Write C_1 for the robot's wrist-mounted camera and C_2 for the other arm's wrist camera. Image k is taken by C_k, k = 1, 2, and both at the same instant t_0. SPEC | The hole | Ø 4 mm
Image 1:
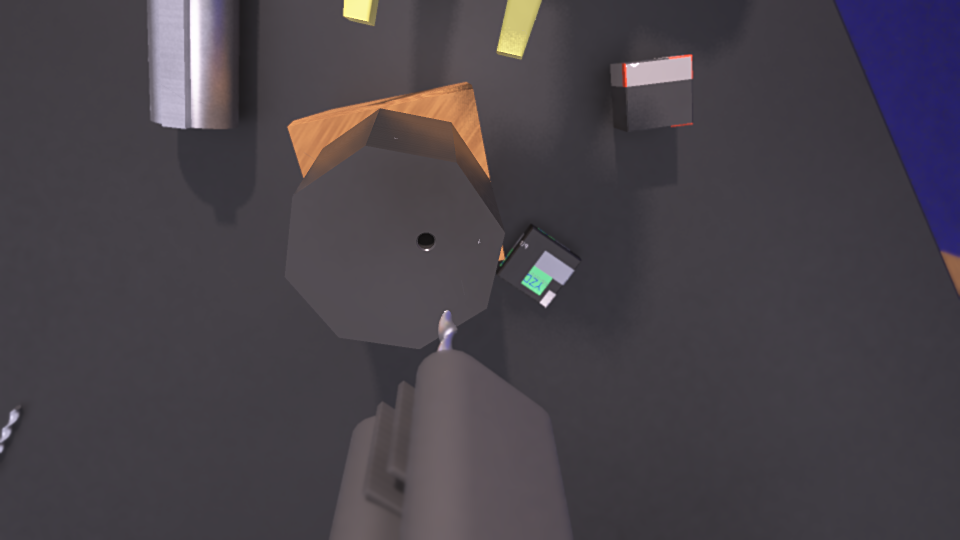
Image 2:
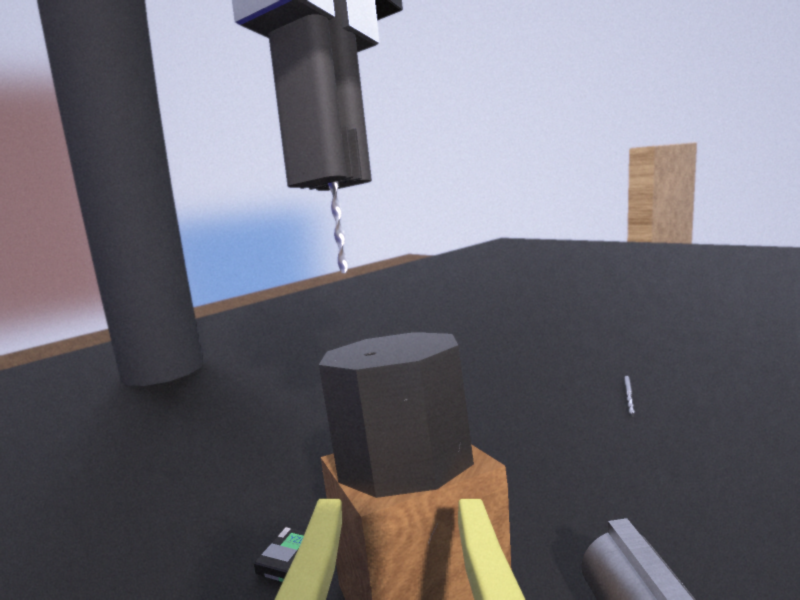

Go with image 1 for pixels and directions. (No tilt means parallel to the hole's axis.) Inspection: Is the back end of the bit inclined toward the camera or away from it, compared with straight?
The back end is inclined 2° away from the camera.
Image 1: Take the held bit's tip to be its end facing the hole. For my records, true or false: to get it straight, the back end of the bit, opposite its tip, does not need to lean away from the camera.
True
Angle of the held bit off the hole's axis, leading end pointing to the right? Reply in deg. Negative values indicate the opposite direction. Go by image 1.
2
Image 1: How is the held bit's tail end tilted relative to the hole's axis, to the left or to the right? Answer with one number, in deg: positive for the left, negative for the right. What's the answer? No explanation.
2
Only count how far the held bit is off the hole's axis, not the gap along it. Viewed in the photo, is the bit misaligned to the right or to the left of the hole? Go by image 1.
Right
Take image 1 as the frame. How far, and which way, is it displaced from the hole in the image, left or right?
4.5 mm right
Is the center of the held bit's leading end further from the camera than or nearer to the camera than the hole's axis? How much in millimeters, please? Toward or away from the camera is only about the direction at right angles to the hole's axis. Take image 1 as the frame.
Further, 4.0 mm
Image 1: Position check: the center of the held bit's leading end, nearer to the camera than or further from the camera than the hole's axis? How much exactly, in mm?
Further, 4.0 mm
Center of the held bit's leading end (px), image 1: x=448, y=318
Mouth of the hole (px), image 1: x=426, y=241
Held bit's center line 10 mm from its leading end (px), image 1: x=447, y=346
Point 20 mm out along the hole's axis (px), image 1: x=425, y=277
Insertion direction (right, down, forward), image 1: [-0.06, -0.42, 0.91]
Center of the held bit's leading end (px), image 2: x=343, y=272
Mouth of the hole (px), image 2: x=370, y=353
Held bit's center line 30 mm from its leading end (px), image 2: x=334, y=189
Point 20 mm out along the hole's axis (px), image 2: x=361, y=299
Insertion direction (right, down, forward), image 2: [0.14, 0.98, 0.12]
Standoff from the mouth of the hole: 30.3 mm
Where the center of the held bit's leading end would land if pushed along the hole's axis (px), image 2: x=356, y=354
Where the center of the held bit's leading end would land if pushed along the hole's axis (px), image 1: x=445, y=256
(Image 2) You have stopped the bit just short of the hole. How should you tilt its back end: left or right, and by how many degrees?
Left, 2°
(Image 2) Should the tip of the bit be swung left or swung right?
It should be swung right.
